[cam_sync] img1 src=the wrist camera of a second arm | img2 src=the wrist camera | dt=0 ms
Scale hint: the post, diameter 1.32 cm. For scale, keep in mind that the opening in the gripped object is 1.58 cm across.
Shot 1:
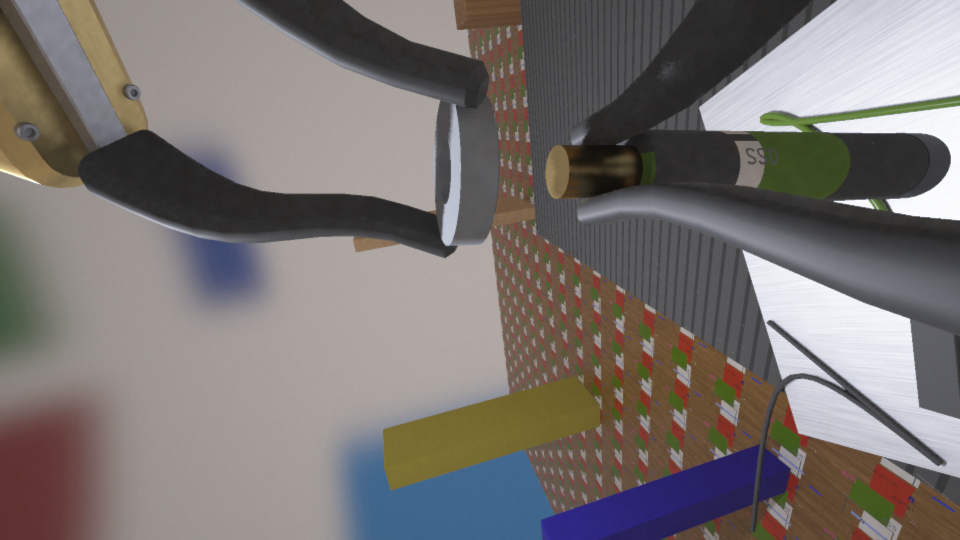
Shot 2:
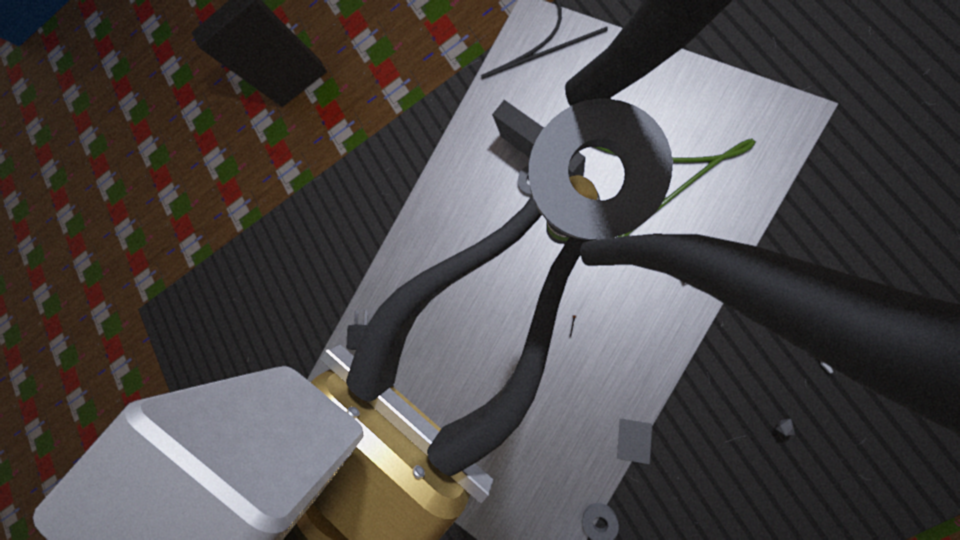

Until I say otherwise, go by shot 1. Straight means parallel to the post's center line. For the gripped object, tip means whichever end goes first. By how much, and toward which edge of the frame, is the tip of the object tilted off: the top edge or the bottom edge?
2° toward the bottom edge
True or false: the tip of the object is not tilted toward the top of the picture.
True
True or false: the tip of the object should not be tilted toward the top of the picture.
False
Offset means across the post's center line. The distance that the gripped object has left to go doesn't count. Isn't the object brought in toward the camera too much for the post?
No
